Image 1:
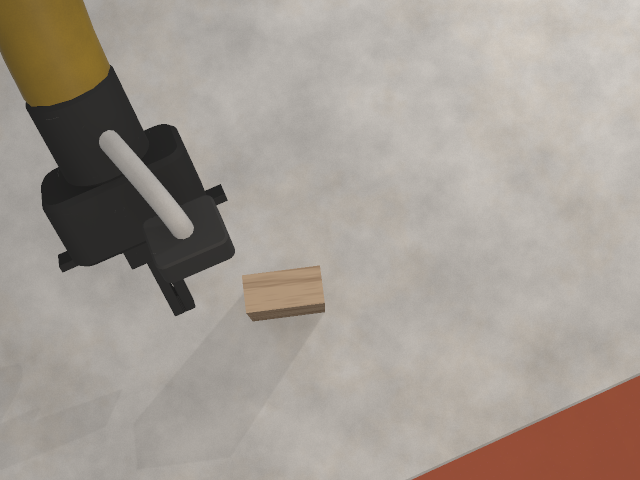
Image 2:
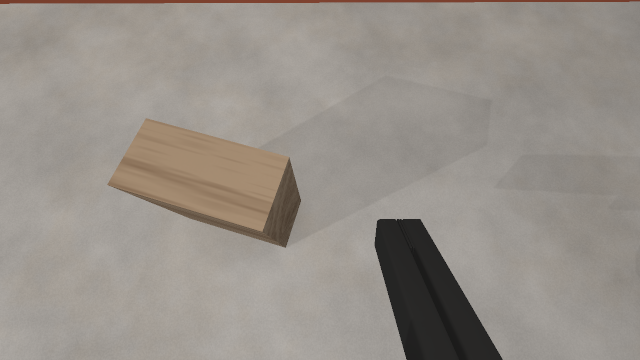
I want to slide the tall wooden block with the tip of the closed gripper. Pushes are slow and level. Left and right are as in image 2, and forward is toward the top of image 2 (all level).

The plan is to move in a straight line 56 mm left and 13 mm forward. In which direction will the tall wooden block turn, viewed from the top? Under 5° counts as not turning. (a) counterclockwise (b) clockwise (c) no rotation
c

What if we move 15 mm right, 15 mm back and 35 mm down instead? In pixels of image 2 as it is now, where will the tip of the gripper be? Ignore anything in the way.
(411, 272)

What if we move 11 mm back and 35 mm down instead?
(380, 264)

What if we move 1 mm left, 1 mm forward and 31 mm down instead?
(377, 240)

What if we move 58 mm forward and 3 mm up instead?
(386, 103)
